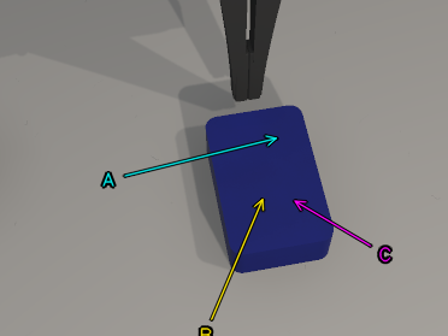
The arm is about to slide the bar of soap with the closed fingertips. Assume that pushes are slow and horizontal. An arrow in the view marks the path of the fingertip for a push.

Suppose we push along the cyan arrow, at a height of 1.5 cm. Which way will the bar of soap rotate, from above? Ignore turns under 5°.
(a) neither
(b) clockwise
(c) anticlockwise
b

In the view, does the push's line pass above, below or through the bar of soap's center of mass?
Above it

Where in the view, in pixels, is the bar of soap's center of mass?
(266, 187)
